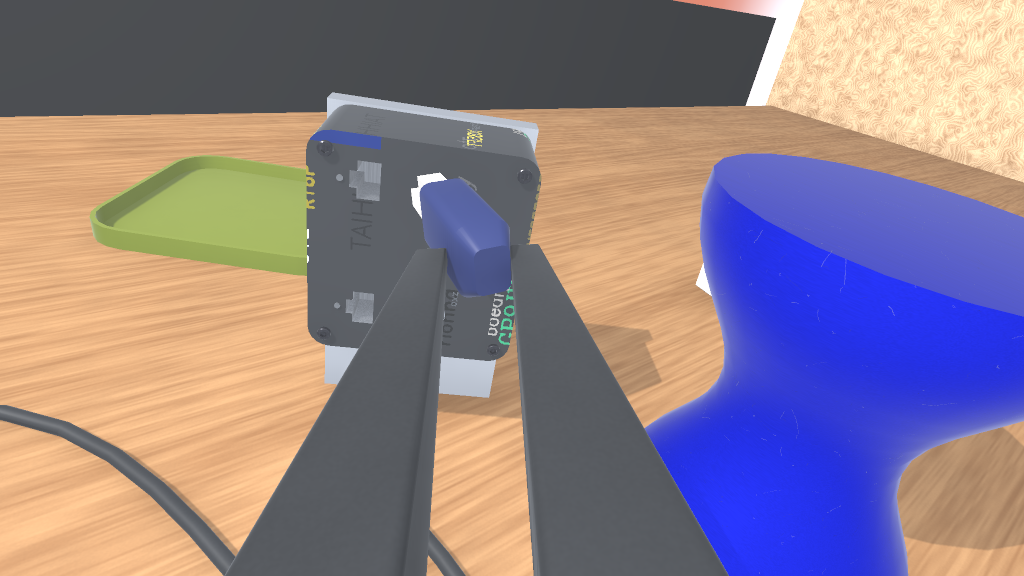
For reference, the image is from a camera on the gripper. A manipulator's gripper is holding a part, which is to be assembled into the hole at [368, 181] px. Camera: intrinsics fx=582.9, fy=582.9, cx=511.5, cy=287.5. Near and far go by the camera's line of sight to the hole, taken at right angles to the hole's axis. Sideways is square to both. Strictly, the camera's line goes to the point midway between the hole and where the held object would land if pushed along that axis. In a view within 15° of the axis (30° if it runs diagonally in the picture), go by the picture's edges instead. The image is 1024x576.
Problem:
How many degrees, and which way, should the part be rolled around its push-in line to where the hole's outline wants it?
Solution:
11° clockwise.
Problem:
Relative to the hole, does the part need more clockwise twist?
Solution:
Yes.
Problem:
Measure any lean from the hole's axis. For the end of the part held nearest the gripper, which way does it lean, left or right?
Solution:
right
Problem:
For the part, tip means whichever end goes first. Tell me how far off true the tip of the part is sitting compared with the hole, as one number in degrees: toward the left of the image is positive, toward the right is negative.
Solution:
17°
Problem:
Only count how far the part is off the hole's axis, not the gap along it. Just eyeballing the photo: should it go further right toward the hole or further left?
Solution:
It should go further left.
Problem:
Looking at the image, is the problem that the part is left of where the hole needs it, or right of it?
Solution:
It's right of it.
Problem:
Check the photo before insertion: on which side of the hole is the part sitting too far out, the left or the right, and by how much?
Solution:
The right, 17.9 mm
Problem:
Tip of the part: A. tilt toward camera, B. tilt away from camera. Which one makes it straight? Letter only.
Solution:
A
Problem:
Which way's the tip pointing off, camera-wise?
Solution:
Away from the camera.
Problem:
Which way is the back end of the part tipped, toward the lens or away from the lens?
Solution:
Toward the lens
